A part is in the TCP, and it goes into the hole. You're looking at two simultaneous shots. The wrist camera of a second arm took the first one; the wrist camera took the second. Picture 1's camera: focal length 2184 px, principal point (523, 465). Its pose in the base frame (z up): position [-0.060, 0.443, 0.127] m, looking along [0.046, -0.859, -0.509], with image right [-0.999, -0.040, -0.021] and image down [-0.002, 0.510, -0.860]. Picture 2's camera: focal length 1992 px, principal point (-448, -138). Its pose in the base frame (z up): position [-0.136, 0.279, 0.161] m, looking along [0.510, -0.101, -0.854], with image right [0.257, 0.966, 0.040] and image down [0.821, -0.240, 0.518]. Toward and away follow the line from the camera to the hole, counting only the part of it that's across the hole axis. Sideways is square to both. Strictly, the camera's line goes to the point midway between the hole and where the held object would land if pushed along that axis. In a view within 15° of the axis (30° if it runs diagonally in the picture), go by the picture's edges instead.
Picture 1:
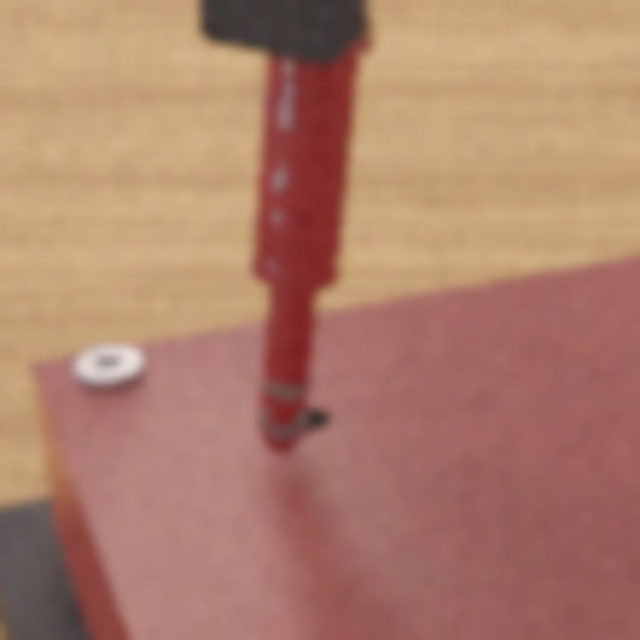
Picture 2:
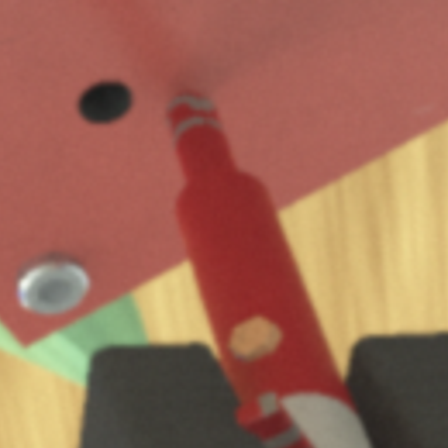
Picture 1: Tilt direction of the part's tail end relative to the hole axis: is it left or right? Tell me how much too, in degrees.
right, 9 degrees
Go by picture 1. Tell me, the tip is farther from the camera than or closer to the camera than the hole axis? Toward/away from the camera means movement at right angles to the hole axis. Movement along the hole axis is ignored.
closer
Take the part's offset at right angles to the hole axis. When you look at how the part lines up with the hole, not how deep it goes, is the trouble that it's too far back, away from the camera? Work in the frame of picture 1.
No
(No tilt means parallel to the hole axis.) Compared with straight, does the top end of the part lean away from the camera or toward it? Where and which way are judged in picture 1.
away
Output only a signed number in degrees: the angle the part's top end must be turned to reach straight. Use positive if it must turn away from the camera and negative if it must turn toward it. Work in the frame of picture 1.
-5
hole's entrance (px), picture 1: (304, 420)
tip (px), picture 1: (280, 448)
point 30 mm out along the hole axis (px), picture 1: (272, 40)
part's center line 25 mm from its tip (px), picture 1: (308, 119)
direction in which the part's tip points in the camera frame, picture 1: [-0.12, 0.90, 0.41]
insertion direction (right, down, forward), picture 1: [0.02, 0.86, 0.51]
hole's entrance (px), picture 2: (105, 102)
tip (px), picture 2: (186, 102)
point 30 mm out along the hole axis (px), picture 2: (242, 409)
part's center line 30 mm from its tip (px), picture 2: (279, 367)
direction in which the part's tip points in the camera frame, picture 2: [0.10, -0.42, 0.90]
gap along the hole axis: 0.08 cm
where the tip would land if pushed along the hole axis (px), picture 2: (183, 95)
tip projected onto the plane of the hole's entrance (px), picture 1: (280, 457)
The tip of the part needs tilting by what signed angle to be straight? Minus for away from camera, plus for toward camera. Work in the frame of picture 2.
+9°
